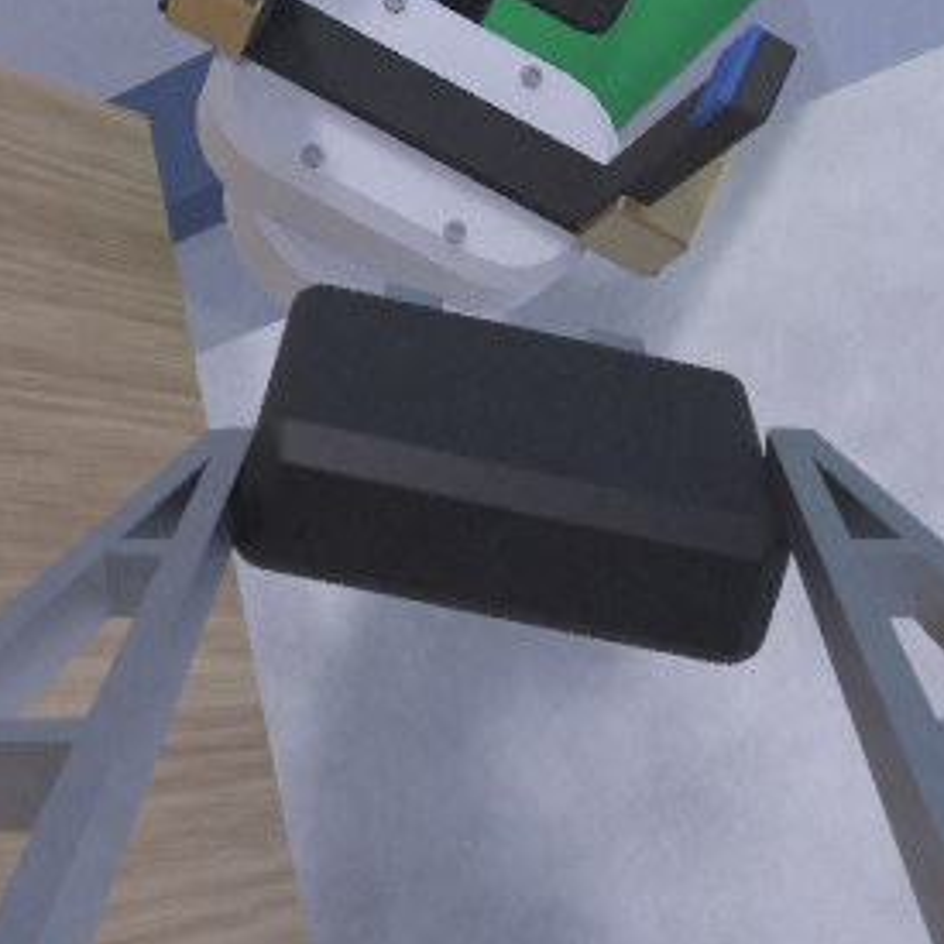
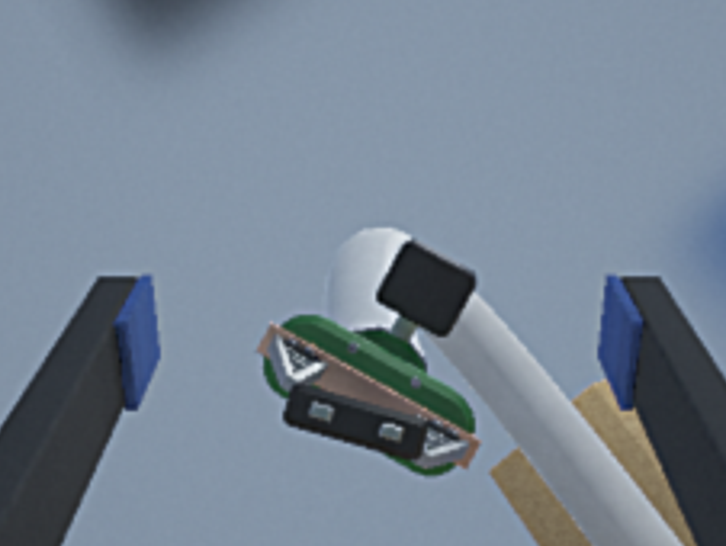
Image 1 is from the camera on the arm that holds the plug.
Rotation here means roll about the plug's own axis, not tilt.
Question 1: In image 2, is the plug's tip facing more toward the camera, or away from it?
Toward
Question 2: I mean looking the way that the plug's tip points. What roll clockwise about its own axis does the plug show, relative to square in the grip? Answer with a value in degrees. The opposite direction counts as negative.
13
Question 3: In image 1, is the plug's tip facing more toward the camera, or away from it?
Away
